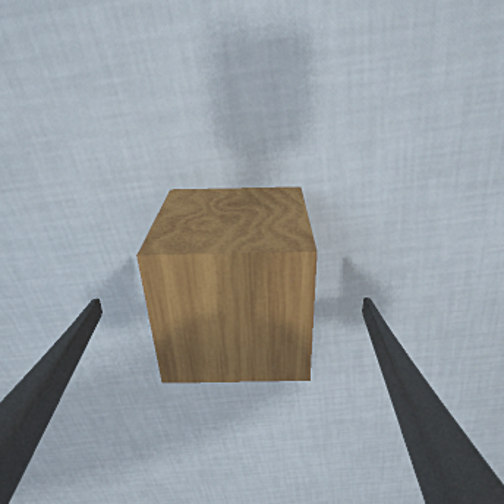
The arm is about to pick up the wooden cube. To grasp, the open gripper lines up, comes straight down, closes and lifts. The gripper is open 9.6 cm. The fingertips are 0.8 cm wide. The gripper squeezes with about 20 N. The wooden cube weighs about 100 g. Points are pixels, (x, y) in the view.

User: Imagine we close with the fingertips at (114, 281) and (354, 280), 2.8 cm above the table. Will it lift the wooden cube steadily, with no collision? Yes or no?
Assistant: Yes
